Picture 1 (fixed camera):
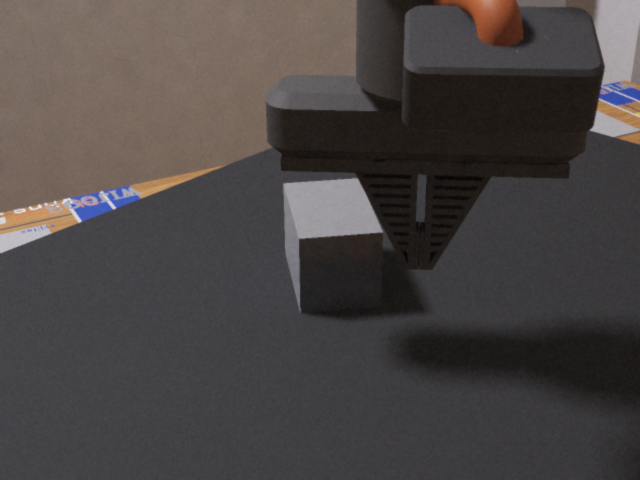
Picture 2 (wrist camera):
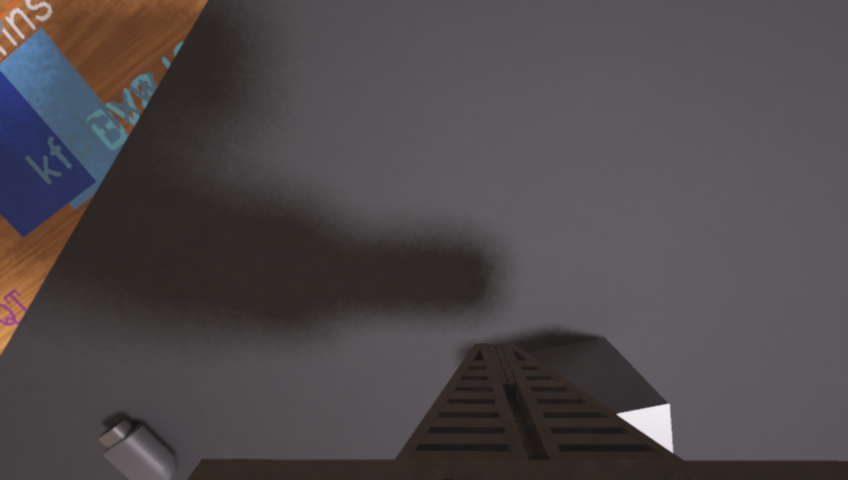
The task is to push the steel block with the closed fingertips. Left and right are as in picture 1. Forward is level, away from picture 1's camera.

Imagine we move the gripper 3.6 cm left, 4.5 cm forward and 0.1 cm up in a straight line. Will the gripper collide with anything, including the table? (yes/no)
yes
